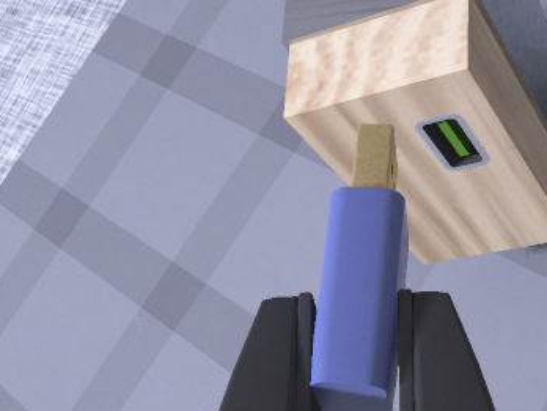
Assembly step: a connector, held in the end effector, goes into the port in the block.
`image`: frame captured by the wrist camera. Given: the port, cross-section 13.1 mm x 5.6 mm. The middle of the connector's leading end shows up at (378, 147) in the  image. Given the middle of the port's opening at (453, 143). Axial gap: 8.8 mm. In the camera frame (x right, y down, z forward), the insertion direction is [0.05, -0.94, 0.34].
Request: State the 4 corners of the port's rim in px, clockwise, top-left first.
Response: (420, 125), (454, 117), (484, 160), (452, 168)

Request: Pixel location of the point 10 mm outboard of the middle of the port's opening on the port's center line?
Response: (452, 199)

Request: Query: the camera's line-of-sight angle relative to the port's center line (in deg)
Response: 57

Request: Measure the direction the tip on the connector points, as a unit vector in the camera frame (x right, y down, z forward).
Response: [0.10, -0.95, 0.31]

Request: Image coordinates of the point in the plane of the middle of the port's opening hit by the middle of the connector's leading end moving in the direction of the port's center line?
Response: (381, 95)

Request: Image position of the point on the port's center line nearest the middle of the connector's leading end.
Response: (452, 192)

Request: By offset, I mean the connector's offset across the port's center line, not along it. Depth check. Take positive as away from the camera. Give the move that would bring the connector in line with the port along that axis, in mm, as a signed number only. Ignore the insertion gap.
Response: +12.3

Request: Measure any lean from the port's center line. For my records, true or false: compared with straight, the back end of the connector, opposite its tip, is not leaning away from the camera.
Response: False

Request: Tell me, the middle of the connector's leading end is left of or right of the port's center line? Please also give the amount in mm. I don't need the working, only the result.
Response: 11.2 mm left

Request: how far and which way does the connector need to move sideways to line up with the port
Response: 11.2 mm right

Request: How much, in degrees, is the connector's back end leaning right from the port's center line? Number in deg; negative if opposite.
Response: -3

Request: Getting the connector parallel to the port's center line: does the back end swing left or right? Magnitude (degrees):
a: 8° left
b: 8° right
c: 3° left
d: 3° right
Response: d

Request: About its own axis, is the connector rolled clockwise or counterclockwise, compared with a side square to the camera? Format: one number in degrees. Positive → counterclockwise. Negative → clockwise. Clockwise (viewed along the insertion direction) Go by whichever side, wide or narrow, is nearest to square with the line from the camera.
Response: 7

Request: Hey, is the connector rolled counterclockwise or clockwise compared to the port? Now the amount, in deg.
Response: 22° clockwise

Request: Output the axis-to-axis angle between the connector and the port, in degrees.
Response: 3
